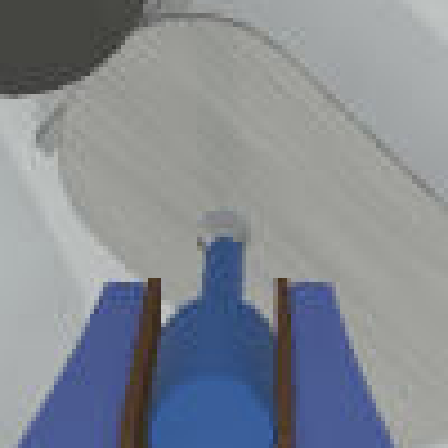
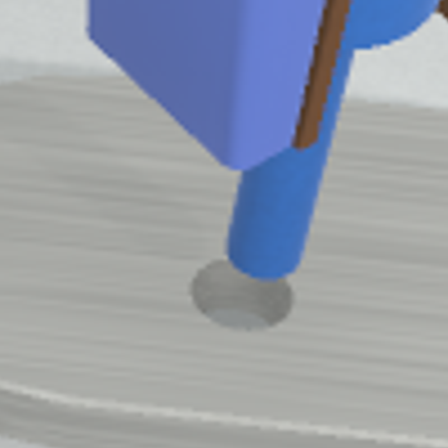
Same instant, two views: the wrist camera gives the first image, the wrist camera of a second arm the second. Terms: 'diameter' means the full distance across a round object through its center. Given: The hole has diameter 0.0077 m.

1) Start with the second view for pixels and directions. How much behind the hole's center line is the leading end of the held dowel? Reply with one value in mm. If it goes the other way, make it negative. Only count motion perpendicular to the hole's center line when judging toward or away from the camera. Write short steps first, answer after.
The second view: tip at [262, 256], hole at [242, 293]
The first view: tip at [224, 253], hole at [222, 235]
Let g be the gap along the axis, d the offset away from the second view's camera, and s the offset to the right in the second view
s ≈ 1.0 mm
In the second view it looks 2.9 mm out along the axis: 0.72 g + 0.69 d = 2.9
In the first view it looks 2.6 mm out along the axis: 0.3 g - 0.55 d + 0.78 s = 2.6
Solving: g = 4.7 mm, d = -0.7 mm
=> -0.7
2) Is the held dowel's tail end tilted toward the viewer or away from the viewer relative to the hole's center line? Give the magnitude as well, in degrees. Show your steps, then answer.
If it were straight, the held dowel would be seen about 47° from end-on
It's seen about 41° from end-on
Its tail end leans 47 - 41 = 6° toward the viewer, so its tip points away from the viewer
=> 6° toward
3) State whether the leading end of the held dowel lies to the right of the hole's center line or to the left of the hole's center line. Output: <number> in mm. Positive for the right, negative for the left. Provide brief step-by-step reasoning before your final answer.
Tip at [262, 256], hole at [242, 293]
Gap along the axis ≈ 4.8 mm
Pushed straight in, it lands at [253, 303]
Its miss has a component of 13.3 px to the right
Scale that way ≈ 13.62 px/mm
Offset = 13.3 / 13.62 = 1.0 mm
=> 1.0
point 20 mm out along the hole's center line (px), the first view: [228, 280]
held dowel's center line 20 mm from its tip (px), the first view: [220, 317]
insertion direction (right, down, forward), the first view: [-0.07, -0.35, 0.94]
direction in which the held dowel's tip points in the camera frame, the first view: [0.00, -0.44, 0.90]
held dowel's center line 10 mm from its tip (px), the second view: [283, 164]
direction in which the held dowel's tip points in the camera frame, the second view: [-0.03, 0.61, 0.79]
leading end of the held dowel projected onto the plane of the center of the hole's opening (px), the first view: [223, 243]
